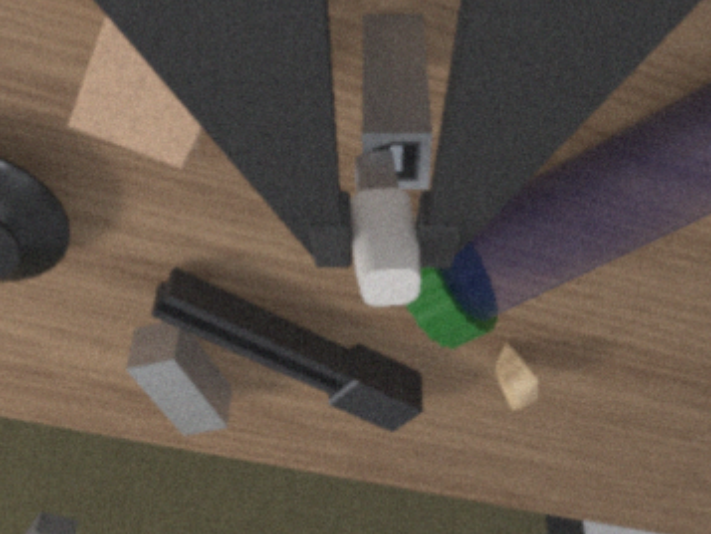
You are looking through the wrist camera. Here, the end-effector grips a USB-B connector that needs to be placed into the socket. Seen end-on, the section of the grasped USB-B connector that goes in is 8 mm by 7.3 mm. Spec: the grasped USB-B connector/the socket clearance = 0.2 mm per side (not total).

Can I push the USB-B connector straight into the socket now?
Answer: Not yet. Swing the USB-B connector's back end 5 degrees left, pivoting on its leading end. Shift the USB-B connector 4.5 mm right. Then guide it straight in.
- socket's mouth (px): (396, 161)
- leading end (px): (373, 165)
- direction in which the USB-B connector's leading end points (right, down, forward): [-0.09, -0.77, 0.63]
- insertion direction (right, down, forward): [0.00, -0.76, 0.65]
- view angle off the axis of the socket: 40 degrees
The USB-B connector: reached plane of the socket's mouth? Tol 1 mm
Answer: yes
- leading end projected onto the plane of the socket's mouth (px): (373, 163)
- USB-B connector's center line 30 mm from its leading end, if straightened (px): (374, 277)
